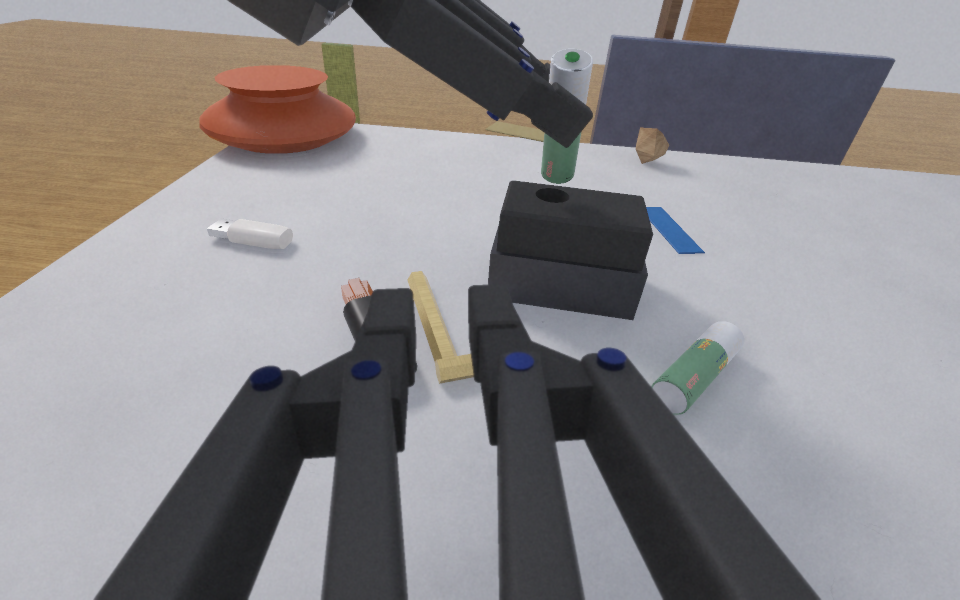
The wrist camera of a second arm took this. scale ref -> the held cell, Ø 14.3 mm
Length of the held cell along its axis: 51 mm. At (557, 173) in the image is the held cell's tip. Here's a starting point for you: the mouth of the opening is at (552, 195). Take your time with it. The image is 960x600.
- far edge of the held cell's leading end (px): (559, 162)

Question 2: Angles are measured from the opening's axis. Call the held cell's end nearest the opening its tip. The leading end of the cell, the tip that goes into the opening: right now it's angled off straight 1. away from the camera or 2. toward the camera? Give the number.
1

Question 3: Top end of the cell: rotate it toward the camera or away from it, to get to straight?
Away
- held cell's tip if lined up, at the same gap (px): (556, 171)
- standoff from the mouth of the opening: 1.11 cm
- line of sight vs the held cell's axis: 49°
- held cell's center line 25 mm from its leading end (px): (564, 122)
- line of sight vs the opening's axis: 66°
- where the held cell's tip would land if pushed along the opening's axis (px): (553, 197)

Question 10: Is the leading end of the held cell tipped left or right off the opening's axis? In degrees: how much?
2° right

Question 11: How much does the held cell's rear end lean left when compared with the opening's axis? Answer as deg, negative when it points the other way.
2
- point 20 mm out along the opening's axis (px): (559, 151)
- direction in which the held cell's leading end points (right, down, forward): [0.03, 0.56, 0.83]

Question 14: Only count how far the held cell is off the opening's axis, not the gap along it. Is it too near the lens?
Yes

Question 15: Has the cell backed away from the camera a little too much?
No

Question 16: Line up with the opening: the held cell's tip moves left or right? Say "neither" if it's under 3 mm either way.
neither
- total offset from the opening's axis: 0.20 cm
